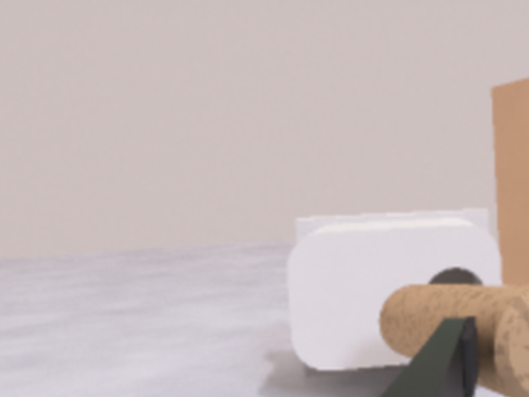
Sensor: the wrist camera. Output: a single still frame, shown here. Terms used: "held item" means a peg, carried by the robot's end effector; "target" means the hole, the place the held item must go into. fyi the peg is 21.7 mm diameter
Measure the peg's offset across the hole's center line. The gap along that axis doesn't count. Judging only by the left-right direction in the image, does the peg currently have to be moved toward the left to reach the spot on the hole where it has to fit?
No

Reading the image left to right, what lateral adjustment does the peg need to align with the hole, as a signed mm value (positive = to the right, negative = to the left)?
+15.0 mm

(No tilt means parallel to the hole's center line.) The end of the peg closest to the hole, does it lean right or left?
It leans left.

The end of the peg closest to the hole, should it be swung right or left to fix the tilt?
It should be swung right.

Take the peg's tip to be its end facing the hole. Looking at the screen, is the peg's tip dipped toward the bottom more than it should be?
Yes

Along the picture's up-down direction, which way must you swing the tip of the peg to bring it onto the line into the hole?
Upward

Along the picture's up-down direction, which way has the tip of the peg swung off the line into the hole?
Downward
